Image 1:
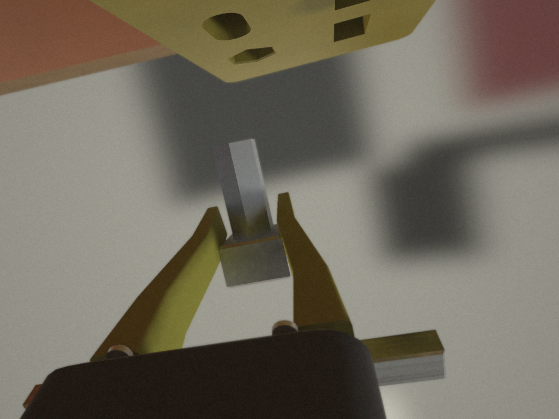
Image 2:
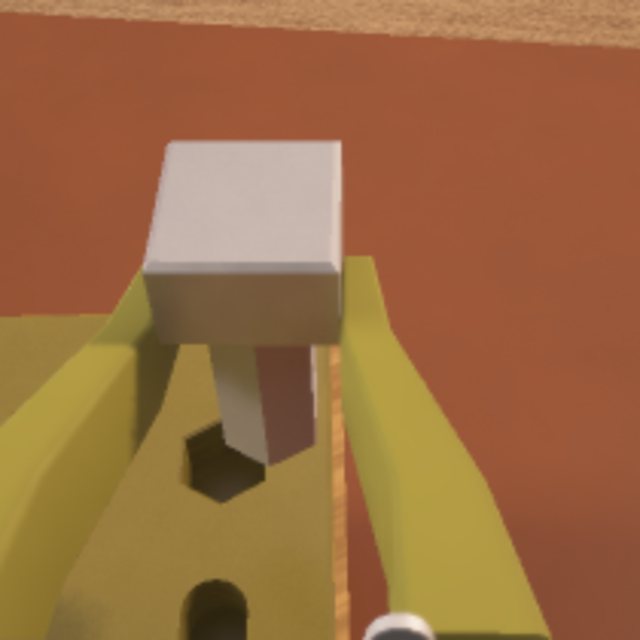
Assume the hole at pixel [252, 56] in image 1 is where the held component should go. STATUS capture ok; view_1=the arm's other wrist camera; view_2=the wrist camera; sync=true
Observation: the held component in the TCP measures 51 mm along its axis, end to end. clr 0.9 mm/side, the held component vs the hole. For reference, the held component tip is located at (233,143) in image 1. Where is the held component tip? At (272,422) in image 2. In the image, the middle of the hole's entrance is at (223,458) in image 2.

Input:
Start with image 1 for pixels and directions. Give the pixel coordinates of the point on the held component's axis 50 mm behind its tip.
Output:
(262,271)
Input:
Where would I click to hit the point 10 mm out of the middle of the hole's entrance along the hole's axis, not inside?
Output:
(258,82)
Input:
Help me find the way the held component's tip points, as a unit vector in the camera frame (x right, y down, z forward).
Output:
[-0.21, -0.97, -0.13]
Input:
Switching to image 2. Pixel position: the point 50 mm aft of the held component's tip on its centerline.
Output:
(247,202)
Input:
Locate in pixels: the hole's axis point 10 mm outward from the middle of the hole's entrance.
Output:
(218,431)
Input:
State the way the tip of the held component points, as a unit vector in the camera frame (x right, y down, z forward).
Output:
[0.03, 0.67, 0.74]
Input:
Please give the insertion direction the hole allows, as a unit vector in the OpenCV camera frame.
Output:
[0.03, 0.66, 0.75]
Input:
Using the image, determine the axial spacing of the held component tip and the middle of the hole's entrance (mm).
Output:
31.5 mm
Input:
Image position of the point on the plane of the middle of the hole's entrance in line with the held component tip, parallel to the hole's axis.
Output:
(283,513)
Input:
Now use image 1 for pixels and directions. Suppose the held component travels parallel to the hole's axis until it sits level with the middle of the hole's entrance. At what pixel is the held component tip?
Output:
(214,56)
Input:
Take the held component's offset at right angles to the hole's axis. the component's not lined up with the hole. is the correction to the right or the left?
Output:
to the right
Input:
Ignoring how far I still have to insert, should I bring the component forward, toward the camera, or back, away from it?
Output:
I should bring it back.
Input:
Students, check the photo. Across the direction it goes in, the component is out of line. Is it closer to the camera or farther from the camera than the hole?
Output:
Closer
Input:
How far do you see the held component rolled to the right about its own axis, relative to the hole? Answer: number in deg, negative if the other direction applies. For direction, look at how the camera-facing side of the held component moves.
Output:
+2
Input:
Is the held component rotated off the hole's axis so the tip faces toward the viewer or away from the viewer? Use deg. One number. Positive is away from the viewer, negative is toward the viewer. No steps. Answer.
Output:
-1
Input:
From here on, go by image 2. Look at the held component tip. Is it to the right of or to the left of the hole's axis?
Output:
right
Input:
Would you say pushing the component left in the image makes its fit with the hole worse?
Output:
No
